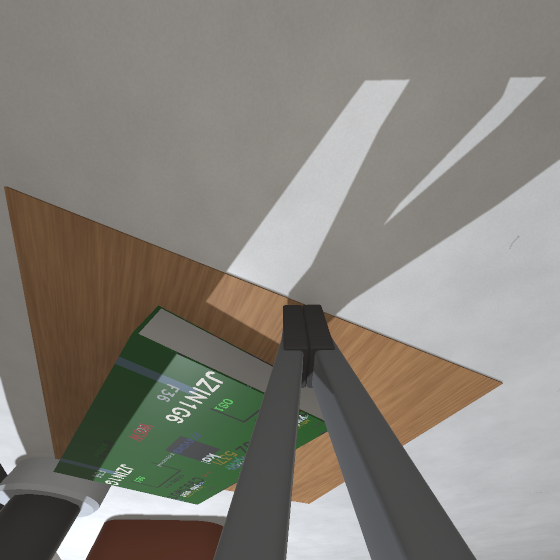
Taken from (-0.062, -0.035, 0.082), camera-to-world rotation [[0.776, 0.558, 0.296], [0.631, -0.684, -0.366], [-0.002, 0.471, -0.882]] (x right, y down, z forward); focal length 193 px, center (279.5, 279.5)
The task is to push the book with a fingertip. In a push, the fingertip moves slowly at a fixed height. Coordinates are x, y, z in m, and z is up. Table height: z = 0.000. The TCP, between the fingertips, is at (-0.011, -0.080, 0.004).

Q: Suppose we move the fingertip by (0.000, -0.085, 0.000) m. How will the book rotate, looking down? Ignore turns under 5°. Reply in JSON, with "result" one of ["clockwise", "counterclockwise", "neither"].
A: {"result": "neither"}

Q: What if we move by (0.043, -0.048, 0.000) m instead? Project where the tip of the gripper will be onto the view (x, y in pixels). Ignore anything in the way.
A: (301, 397)

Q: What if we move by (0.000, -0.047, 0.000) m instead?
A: (249, 369)

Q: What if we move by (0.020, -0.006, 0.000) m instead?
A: (319, 347)
